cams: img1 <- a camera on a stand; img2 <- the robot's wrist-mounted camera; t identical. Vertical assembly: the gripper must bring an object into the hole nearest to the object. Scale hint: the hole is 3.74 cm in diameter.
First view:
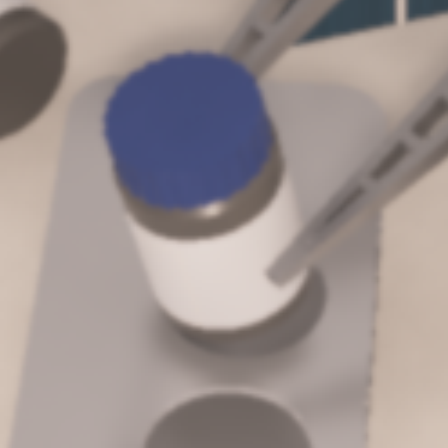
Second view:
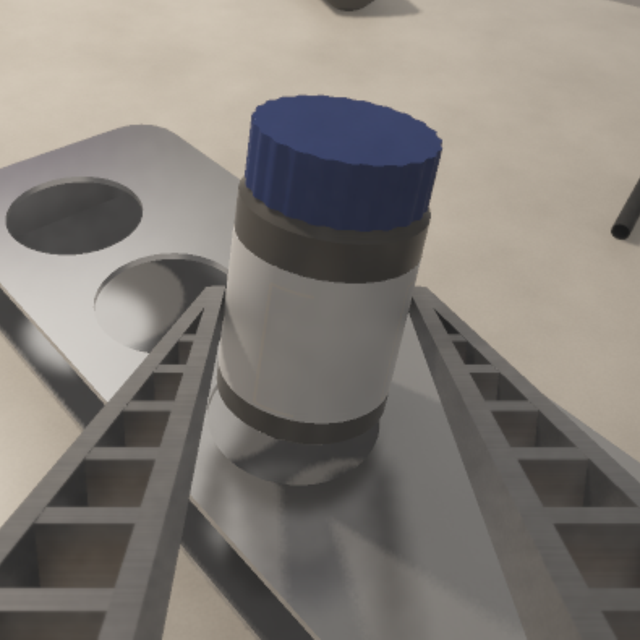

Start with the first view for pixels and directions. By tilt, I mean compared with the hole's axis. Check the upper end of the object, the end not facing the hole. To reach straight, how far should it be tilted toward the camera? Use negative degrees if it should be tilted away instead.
-3°

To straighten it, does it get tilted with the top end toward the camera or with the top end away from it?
Top away

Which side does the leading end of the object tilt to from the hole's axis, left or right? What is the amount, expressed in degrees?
10° right

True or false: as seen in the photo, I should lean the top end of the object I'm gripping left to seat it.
False
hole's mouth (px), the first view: (244, 294)
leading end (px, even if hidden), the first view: (235, 282)
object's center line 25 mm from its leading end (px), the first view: (214, 214)
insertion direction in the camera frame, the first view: [0.02, 0.67, 0.74]
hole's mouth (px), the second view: (294, 412)
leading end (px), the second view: (300, 392)
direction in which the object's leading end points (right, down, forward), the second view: [-0.13, 0.87, 0.48]
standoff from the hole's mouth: 4.6 mm
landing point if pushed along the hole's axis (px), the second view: (299, 406)
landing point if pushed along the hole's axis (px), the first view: (236, 296)

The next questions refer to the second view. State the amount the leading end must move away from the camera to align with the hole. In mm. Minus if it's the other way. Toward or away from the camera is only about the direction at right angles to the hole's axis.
-1.7

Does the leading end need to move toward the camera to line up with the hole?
yes
